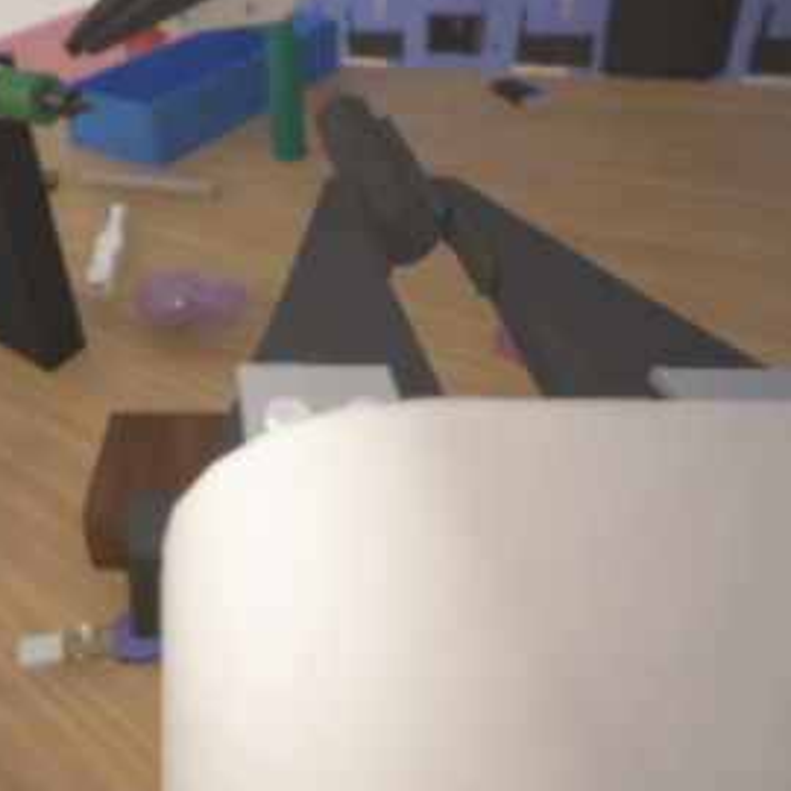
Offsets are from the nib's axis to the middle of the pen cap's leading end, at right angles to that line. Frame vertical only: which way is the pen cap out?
Toward the top
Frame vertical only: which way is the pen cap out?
Toward the top
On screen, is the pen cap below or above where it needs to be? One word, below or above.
above
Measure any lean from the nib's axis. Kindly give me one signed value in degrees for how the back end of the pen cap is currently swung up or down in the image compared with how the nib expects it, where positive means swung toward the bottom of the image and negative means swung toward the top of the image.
+25°
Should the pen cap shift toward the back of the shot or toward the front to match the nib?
Toward the front
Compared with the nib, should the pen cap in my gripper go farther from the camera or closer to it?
It should go closer to the camera.
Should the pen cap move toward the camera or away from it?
toward
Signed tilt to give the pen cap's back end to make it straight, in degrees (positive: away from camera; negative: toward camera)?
+44°
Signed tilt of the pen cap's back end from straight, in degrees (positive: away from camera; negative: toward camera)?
-44°
